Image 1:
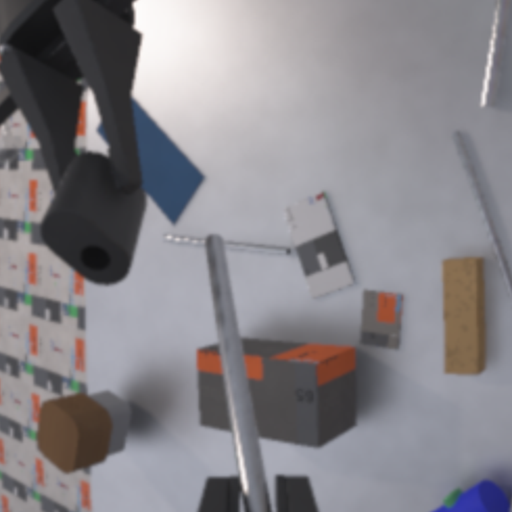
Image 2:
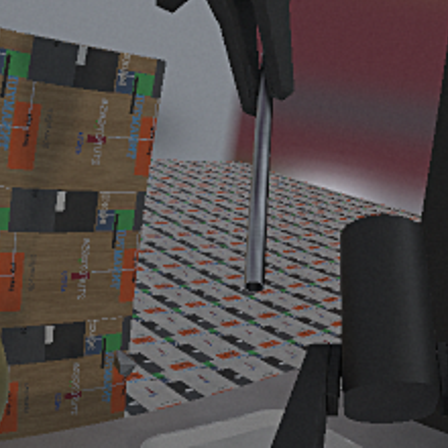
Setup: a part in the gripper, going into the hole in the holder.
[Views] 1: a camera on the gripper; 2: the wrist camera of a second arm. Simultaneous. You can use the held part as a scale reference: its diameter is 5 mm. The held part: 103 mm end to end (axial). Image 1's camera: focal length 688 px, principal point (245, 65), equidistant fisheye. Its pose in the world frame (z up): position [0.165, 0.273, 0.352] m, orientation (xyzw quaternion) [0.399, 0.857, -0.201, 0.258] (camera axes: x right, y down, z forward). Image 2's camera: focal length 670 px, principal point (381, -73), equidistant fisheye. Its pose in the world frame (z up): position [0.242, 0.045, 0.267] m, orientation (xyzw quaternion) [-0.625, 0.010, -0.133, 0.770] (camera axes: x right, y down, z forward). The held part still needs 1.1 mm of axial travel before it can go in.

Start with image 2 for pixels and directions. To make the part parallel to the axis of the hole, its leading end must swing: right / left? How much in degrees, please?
2° left

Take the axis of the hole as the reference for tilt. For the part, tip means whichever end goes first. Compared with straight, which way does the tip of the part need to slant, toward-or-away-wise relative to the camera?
Away from the camera

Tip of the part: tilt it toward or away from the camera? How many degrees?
Away, 9°

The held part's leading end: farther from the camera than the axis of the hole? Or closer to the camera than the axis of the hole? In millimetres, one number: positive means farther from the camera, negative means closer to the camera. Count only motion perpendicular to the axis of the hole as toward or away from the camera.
18.5

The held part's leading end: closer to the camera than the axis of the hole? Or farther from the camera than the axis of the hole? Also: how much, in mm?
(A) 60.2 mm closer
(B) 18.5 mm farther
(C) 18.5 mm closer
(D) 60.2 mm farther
B
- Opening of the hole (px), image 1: (95, 258)
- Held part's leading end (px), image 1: (214, 241)
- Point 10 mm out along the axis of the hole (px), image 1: (87, 280)
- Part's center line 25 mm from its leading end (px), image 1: (224, 307)
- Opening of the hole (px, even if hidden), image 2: (380, 257)
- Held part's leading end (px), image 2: (254, 286)
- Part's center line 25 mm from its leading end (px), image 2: (258, 210)
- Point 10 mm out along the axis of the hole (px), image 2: (378, 218)
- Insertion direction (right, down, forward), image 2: [0.05, 0.54, -0.84]
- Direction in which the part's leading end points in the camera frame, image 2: [0.10, 0.40, -0.91]
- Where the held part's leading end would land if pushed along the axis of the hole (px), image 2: (253, 290)
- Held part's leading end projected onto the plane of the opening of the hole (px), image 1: (214, 238)
